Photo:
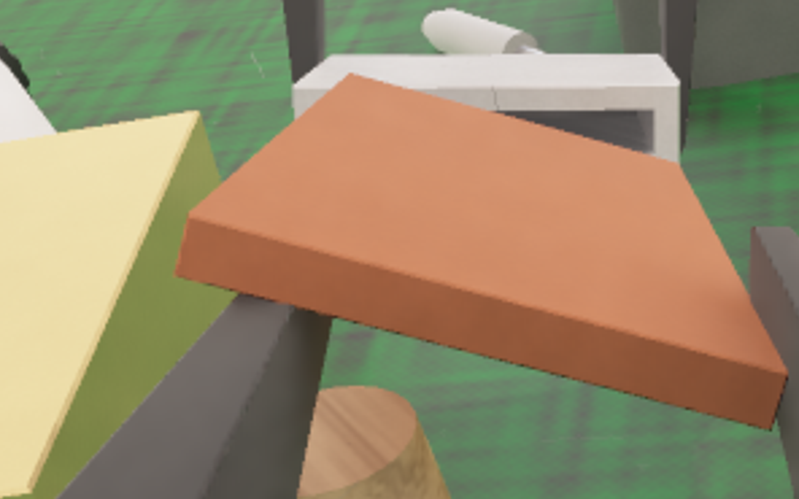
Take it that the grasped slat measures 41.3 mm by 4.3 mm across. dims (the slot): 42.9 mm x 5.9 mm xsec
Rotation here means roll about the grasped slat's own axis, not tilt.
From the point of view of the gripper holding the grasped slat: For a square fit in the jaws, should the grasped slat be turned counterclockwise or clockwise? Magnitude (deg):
counterclockwise, 16 degrees

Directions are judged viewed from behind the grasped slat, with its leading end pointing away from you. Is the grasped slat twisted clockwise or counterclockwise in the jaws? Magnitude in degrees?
clockwise, 16 degrees
